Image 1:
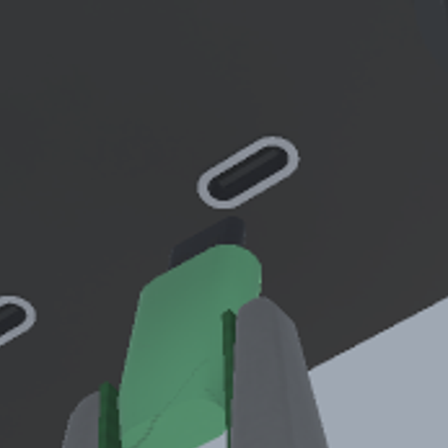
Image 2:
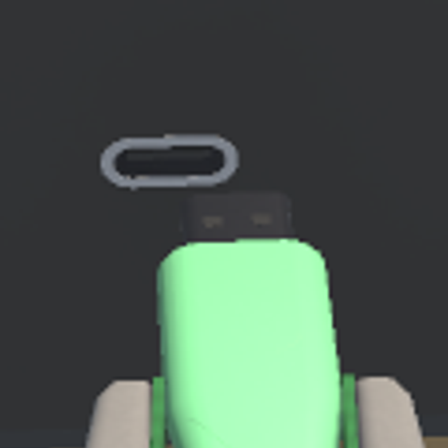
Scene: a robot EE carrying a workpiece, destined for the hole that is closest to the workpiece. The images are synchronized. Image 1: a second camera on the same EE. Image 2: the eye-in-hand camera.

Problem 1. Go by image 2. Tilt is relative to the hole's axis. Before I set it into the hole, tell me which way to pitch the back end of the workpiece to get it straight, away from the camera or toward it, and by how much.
Toward the camera by 3°
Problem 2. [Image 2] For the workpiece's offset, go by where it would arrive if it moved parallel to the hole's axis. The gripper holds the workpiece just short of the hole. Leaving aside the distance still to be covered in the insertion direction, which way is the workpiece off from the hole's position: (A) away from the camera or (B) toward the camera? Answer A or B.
B
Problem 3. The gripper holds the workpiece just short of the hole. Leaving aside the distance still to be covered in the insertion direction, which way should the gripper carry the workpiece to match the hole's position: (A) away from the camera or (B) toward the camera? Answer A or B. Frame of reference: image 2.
A
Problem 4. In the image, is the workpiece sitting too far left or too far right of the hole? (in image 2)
Right
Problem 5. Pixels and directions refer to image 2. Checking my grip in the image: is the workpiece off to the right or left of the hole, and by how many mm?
Right, 4.9 mm
